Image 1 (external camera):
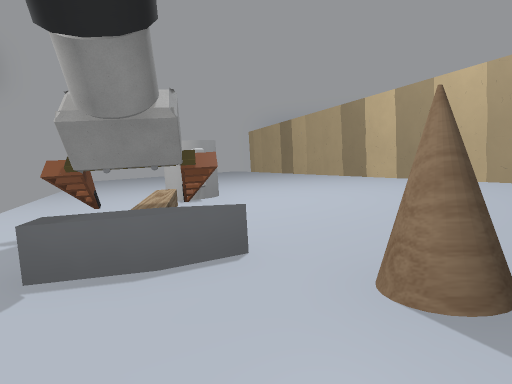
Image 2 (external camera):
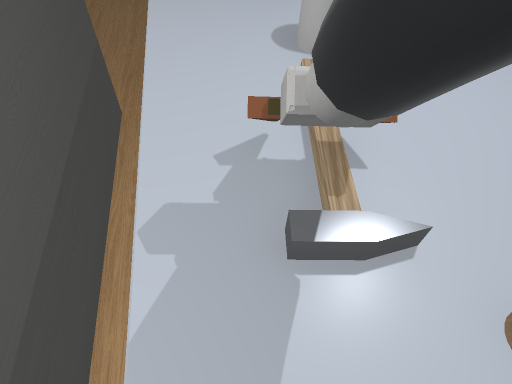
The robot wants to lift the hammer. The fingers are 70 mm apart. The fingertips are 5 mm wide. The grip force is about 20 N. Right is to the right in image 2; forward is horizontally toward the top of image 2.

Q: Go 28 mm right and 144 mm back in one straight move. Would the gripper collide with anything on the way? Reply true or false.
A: true
